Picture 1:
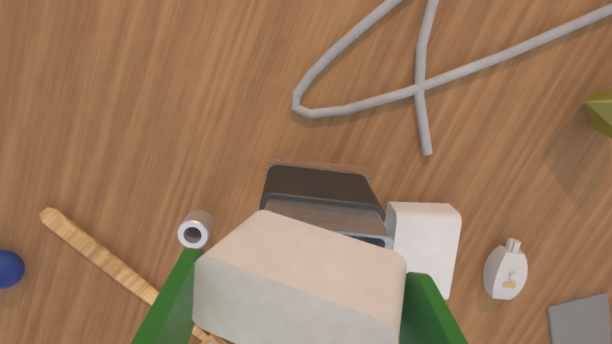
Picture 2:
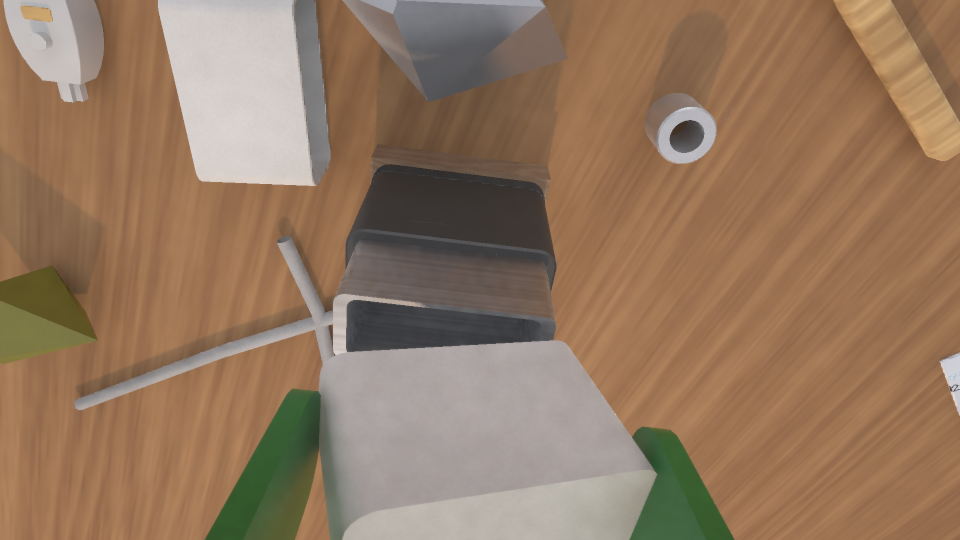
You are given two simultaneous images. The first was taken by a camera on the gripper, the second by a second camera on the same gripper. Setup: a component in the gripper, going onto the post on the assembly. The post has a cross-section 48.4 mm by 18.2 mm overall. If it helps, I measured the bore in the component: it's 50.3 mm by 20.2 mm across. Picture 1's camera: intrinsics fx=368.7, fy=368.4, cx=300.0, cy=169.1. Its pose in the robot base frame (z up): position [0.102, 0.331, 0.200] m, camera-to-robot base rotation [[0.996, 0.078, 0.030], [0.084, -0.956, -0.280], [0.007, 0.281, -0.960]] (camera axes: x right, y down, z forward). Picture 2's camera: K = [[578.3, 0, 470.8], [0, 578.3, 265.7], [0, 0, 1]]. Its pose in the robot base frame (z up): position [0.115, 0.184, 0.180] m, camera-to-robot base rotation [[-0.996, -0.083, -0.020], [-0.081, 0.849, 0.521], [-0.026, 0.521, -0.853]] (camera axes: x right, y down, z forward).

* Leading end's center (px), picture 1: (321, 259)
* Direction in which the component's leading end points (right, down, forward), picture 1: [0.32, -0.24, 0.92]
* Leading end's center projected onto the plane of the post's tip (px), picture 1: (319, 243)
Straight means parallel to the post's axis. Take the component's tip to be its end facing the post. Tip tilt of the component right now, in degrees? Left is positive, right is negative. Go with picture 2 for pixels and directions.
+19°
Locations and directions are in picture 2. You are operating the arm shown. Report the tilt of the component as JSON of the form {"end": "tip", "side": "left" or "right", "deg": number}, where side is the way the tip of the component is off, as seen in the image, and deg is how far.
{"end": "tip", "side": "left", "deg": 19}
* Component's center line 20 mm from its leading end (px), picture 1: (302, 293)
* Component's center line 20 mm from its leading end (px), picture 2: (479, 464)
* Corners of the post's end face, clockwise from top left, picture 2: (332, 292), (558, 318), (542, 381), (333, 358)
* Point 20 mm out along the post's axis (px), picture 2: (435, 404)
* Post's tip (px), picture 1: (324, 252)
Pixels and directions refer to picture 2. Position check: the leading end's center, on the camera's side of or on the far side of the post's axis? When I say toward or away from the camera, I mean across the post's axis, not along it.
Far side
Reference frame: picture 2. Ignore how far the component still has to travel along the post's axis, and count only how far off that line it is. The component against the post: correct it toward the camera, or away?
toward the camera
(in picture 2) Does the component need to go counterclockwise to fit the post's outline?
Yes
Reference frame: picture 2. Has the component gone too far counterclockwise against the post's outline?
No
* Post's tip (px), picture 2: (442, 339)
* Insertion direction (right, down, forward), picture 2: [0.03, -0.52, 0.85]
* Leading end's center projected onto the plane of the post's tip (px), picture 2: (452, 352)
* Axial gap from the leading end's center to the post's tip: 11 mm
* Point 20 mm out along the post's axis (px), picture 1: (329, 284)
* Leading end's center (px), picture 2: (449, 388)
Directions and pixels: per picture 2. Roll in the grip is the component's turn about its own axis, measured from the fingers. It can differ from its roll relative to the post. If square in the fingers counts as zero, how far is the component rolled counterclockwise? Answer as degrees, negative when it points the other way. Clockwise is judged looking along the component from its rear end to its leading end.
-3
